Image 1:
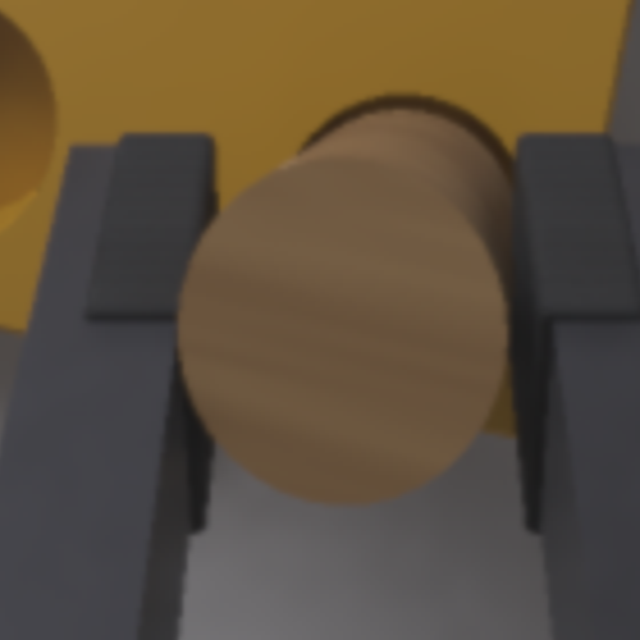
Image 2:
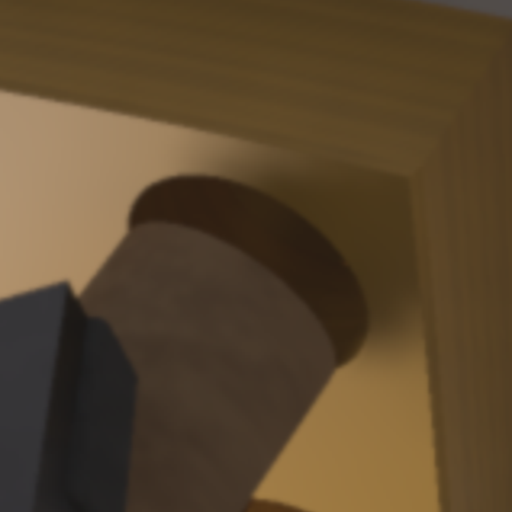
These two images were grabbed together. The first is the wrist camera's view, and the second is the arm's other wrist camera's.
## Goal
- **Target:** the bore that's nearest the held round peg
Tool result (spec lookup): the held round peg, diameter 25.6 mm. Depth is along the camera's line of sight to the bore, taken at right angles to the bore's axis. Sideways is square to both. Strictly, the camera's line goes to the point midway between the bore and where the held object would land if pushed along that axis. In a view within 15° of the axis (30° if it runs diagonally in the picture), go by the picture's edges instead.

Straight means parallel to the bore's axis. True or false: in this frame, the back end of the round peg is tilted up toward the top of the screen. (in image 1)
True

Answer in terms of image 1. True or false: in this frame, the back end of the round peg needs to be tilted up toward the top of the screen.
False

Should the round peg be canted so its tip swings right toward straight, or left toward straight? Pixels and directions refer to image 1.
Left
